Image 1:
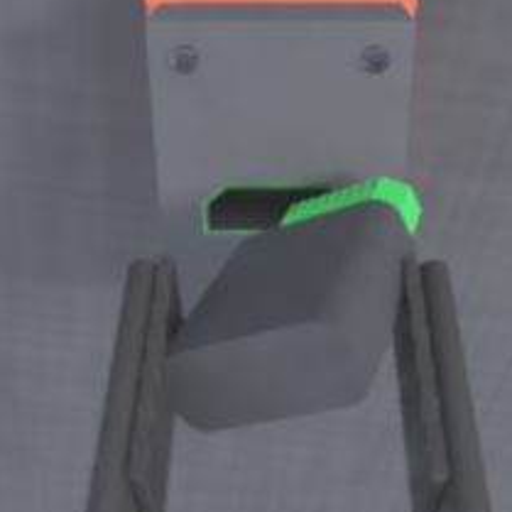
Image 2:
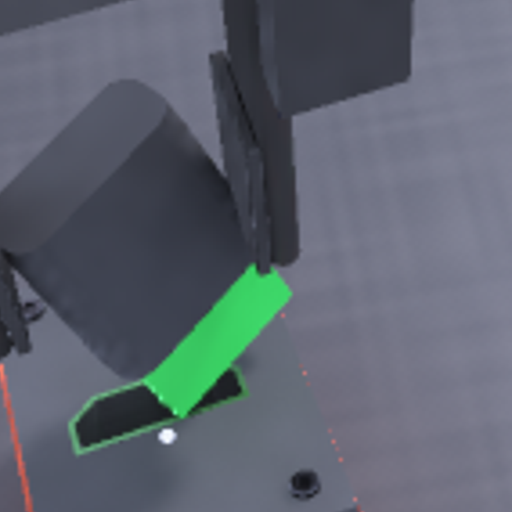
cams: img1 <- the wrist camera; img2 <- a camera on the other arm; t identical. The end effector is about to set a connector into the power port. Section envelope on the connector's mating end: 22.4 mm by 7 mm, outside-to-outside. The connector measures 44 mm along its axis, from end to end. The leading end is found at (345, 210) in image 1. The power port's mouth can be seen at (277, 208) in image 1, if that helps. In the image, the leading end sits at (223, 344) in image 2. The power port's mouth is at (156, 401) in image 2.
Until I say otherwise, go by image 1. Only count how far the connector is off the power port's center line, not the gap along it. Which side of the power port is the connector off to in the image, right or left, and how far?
Right, 10.9 mm
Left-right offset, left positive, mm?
-10.9 mm
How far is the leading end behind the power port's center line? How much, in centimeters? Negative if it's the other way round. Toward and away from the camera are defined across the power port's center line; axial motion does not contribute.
-0.08
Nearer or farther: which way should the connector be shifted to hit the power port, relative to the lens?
Farther
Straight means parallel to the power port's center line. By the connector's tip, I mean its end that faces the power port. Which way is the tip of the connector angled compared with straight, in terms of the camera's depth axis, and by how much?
Toward the camera, 3°
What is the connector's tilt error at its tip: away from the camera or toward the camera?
The tip is off by 3° toward the camera.
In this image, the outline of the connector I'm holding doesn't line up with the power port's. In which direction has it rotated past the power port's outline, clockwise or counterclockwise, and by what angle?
Counterclockwise, 25°.
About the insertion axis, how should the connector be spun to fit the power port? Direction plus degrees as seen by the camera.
CW 25°
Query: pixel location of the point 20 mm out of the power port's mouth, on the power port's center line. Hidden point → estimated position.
(276, 263)
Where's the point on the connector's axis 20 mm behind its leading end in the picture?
(312, 274)
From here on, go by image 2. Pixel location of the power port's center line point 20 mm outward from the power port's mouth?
(129, 302)
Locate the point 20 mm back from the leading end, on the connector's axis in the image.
(160, 268)
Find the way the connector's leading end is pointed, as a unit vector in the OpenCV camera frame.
[0.31, 0.64, 0.70]
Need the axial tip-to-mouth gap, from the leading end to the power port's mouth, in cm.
0.49
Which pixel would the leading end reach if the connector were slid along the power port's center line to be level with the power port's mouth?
(228, 367)
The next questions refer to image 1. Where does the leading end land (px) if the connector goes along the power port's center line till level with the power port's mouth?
(343, 198)
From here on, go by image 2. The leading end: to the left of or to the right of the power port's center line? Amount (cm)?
1.06 cm right
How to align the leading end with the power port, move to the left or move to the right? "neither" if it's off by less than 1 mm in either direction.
Left
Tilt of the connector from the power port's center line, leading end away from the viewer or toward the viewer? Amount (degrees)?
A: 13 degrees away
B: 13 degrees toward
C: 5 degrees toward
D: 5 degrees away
D
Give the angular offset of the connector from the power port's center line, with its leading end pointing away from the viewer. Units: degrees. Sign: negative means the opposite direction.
5
